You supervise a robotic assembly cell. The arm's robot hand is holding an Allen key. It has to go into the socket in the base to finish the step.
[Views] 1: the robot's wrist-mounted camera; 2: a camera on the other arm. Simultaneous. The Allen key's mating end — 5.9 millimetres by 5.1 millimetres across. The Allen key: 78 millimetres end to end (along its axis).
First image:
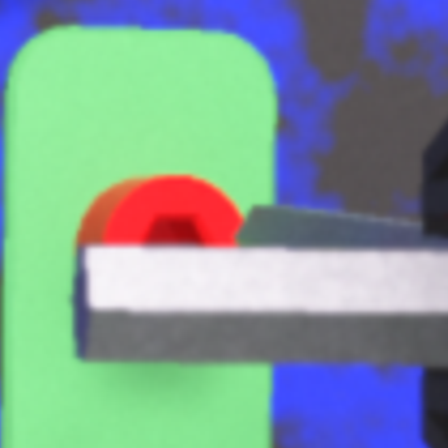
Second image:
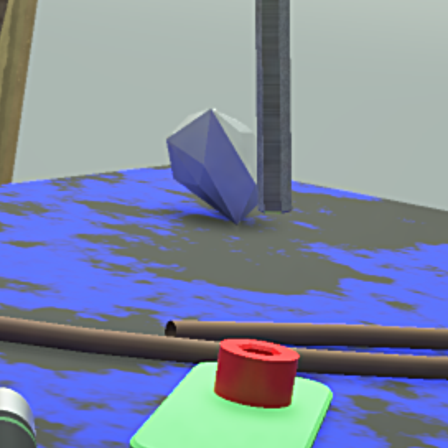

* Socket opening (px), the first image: [177, 252]
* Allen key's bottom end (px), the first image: [269, 238]
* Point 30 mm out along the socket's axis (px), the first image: [314, 257]
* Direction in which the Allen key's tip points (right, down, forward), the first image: [-0.10, -0.07, 0.99]
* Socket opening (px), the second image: [259, 349]
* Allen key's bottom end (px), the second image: [274, 211]
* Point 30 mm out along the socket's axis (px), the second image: [285, 177]
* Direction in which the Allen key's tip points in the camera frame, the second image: [0.01, 1.00, 0.05]
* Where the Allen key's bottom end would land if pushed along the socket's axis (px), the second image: [254, 346]
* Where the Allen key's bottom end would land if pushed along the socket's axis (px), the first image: [165, 236]
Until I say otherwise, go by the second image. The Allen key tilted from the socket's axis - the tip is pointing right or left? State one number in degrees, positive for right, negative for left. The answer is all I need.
+9
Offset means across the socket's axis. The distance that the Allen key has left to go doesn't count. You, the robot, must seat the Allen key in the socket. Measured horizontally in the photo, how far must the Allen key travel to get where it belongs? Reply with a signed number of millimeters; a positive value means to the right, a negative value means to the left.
+0.9 mm
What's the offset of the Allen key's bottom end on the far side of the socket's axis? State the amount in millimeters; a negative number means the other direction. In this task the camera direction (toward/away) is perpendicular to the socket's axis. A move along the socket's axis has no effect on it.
+1.5
